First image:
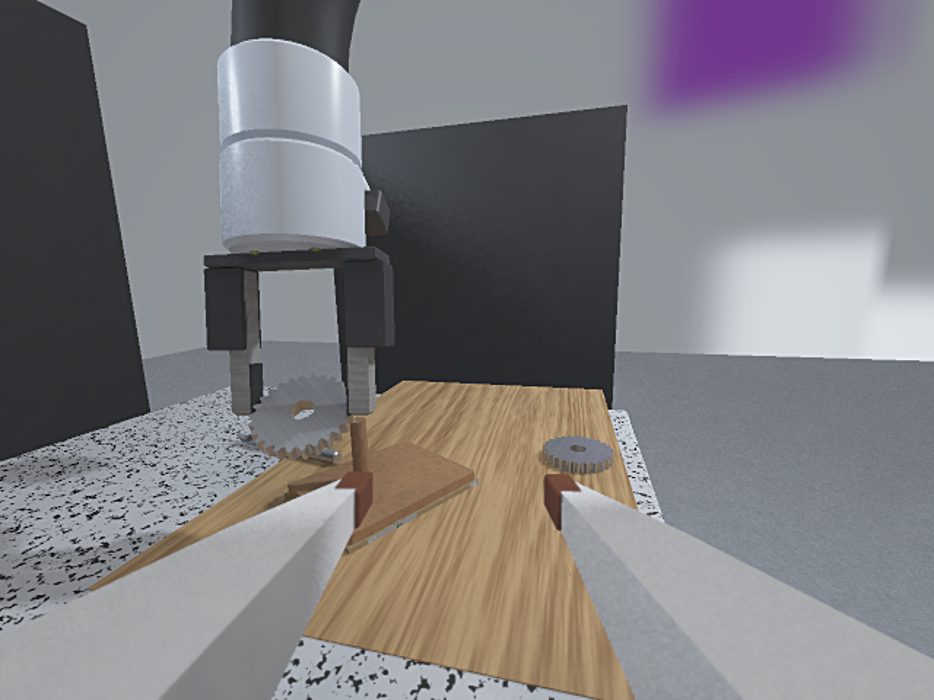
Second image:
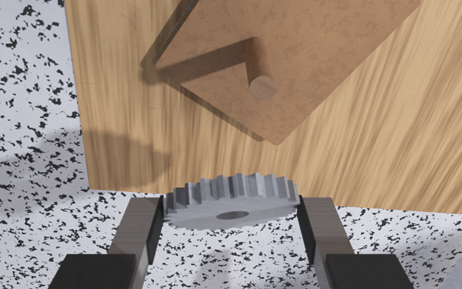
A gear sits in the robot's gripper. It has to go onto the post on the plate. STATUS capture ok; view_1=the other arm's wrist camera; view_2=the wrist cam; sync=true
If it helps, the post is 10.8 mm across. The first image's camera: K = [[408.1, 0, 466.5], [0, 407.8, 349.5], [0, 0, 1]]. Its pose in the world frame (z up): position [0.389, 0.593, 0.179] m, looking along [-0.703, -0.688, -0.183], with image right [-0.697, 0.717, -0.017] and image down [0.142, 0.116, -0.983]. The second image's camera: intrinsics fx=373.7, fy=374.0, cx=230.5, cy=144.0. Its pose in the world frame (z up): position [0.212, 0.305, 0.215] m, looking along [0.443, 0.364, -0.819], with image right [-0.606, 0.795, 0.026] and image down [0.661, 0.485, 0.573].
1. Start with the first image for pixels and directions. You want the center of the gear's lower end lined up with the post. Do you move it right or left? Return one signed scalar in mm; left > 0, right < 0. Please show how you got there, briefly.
Leading end at (305, 418), post at (357, 419)
Gap along the axis ≈ 15.6 mm
Pushed straight on, it lands at (308, 444)
Its miss has a component of 51.0 px left
Scale that way ≈ 1.7 px/mm
Offset = 51.0 / 1.7 = 30.0 mm
Answer: -30.0

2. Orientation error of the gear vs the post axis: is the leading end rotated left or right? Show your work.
Leading end at (305, 418)
10 mm back along its center line: (301, 407)
If it were straight, that would be at (304, 401)
The difference has a component of 2.9 px left
At about 1.94 px/mm, that's 2.9 / 1.94 = 1.5 mm
Its back end leans asin(1.5 / 10) = 9° that way, so its leading end points right
Answer: right

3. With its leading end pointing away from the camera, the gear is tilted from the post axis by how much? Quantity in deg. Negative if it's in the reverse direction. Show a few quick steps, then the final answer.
If it were straight, the gear would be seen about 72° from end-on
It's seen about 43° from end-on
Its back end leans 72 - 43 = 29° towards the camera, so its leading end points away from the camera
Answer: 29

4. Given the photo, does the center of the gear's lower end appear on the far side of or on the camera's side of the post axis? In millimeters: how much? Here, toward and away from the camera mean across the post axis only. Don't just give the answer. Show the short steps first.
The first image: leading end at (305, 418), post at (357, 419)
The second image: leading end at (230, 196), post at (263, 88)
Let g be the gap along the axis, d the offset away from the first image's camera, and s the offset to the right in the first image
s ≈ -30.0 mm
In the first image it looks 3.8 mm out along the axis: 0.94 g + 0.33 d + 0.02 s = 3.8
In the second image it looks 40.3 mm out along the axis: 0.46 g - 0.87 d - 0.19 s = 40.3
Solving: g = 15.7 mm, d = -31.5 mm
Answer: 31.5 mm to the camera's side
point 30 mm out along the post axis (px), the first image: (354, 376)
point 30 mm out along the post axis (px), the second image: (272, 130)
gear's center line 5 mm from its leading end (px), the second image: (231, 207)
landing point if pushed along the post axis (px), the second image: (229, 172)

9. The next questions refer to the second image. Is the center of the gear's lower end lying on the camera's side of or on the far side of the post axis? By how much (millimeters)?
39.9 mm to the far side

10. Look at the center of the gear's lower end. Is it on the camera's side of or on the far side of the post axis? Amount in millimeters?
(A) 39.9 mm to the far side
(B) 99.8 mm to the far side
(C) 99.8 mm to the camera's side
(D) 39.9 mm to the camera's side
A

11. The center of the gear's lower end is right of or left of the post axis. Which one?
left

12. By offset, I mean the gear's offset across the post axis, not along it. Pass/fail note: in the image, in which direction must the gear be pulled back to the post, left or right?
Right
